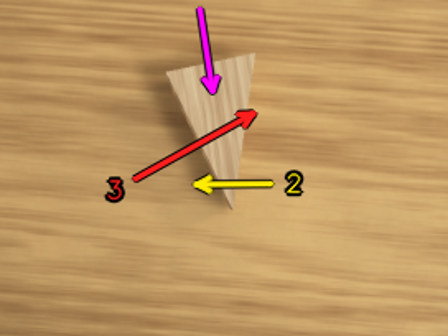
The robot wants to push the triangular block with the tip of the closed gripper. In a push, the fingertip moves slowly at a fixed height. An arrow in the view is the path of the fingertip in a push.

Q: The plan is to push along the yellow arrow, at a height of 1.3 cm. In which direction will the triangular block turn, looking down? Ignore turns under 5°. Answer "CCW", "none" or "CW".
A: CW
